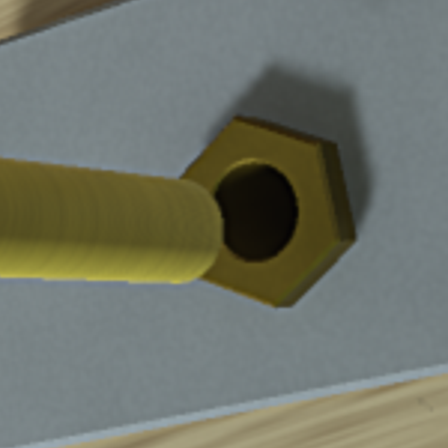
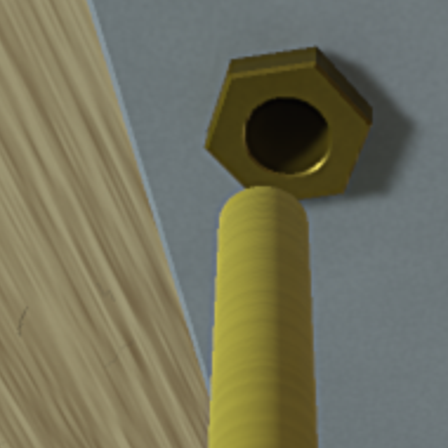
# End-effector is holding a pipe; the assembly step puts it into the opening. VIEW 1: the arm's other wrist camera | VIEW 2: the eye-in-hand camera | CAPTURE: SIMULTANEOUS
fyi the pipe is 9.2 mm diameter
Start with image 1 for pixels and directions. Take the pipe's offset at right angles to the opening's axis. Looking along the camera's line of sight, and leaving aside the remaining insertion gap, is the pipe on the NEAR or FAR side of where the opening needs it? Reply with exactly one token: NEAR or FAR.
NEAR
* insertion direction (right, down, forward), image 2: [-0.02, -0.65, 0.76]
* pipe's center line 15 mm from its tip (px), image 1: [80, 223]
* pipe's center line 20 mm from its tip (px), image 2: [263, 338]
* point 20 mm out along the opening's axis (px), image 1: [141, 212]
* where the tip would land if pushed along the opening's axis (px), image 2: [272, 148]
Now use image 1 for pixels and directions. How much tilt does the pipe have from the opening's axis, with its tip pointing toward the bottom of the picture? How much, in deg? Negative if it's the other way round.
+3
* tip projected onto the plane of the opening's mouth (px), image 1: [266, 228]
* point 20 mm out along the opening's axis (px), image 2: [278, 235]
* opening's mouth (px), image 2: [287, 137]
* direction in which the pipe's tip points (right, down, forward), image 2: [-0.08, -0.63, 0.77]
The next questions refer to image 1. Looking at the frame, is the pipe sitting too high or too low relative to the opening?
Too low
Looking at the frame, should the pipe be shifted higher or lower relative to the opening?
Higher
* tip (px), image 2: [263, 225]
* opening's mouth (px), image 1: [253, 210]
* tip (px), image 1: [178, 231]
